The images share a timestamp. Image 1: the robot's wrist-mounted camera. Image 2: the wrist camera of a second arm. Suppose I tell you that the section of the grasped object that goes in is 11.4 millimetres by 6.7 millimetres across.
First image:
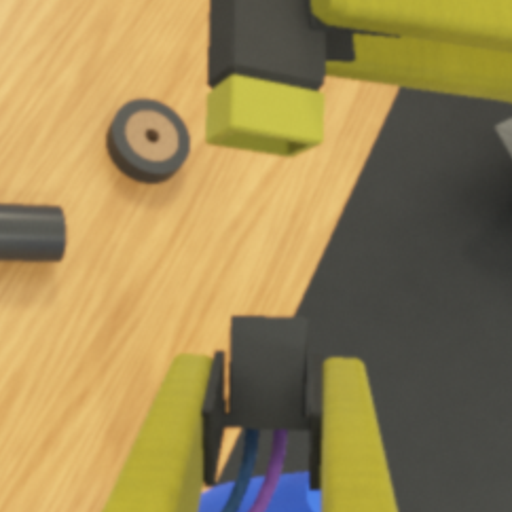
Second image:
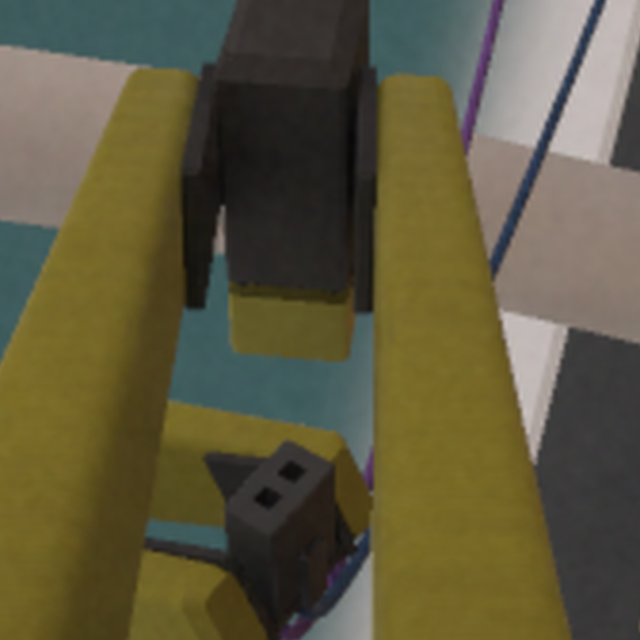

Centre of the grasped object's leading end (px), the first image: [269, 317]
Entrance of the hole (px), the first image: [263, 144]
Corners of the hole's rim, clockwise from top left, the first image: [217, 143], [237, 132], [310, 144], [288, 155]
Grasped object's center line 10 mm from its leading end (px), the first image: [268, 384]
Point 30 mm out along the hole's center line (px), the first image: [258, 340]
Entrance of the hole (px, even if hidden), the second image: [301, 300]
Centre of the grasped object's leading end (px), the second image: [280, 484]
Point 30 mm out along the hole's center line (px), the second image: [307, 503]
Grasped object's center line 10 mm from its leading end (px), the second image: [282, 544]
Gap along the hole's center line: 26.6 mm
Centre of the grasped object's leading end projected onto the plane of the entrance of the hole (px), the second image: [271, 302]
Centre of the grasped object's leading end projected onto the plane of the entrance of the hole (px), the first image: [275, 140]
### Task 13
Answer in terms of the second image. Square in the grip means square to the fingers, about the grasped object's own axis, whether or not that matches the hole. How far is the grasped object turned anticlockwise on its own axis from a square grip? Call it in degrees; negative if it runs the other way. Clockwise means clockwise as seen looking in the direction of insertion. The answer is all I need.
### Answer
0
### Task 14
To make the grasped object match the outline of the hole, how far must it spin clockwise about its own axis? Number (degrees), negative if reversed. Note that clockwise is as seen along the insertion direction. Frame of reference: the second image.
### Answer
+28
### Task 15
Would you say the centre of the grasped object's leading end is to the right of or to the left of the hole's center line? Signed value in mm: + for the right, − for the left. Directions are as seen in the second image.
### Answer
-2.8
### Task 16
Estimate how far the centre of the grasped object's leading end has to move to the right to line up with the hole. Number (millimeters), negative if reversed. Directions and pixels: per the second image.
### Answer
+2.8
